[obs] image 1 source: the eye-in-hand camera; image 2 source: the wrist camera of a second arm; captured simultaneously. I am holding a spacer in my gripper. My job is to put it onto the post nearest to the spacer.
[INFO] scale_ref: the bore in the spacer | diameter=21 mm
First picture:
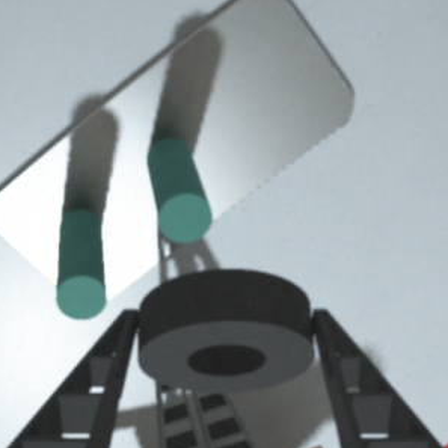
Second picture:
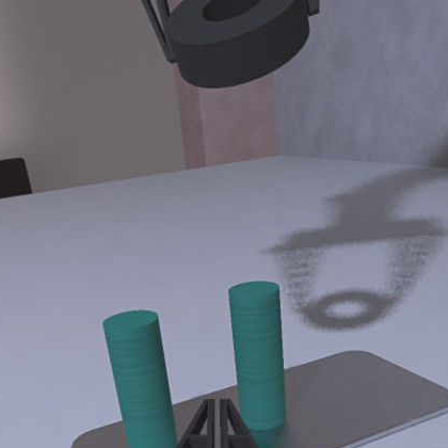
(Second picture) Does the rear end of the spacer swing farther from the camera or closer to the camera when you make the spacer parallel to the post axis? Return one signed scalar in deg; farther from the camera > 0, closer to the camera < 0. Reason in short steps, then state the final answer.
If it were straight, the spacer would be seen about 93° from end-on
It's seen about 66° from end-on
Its rear end leans 93 - 66 = 27° closer to the camera, so its leading end points farther from the camera
Final answer: 27
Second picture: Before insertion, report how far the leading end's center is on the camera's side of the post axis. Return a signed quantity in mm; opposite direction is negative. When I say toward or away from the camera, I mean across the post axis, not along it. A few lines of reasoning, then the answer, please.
The second picture: leading end at (243,48), post at (253,288)
The first picture: leading end at (224,311), post at (185,218)
Let g be the gap along the axis, d the offset away from the second picture's camera, and s the offset to the right in the second picture
s ≈ 2.6 mm
In the second picture it looks 82.5 mm out along the axis: 0.96 g + 0.29 d = 82.5
In the first picture it looks 27.0 mm out along the axis: 0.46 g - 0.89 d + 0.06 s = 27.0
Solving: g = 82.2 mm, d = 12.3 mm
Final answer: -12.3
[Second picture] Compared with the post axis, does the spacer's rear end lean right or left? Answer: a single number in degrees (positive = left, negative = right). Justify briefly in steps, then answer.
Leading end at (243,48)
10 mm back along its center line: (235,18)
If it were straight, that would be at (240,14)
The difference has a component of 5.3 px left
At about 2.96 px/mm, that's 5.3 / 2.96 = 1.8 mm
Its rear end leans asin(1.8 / 10) = 10° that way, so its leading end points right
Final answer: 10
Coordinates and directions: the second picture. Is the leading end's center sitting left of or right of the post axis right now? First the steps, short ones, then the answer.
Leading end at (243,48), post at (253,288)
Gap along the axis ≈ 82.4 mm
Pushed straight on, it lands at (259,279)
Its miss has a component of 6.4 px right
Scale that way ≈ 2.46 px/mm
Offset = 6.4 / 2.46 = 2.6 mm
Final answer: Right
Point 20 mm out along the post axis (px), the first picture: (192,244)
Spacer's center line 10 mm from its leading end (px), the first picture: (225,345)
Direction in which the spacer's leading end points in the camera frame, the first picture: [-0.03, -0.89, 0.45]
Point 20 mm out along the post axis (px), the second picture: (249,237)
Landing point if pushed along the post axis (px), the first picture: (186,187)
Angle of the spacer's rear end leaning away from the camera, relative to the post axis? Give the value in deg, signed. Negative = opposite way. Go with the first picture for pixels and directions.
27
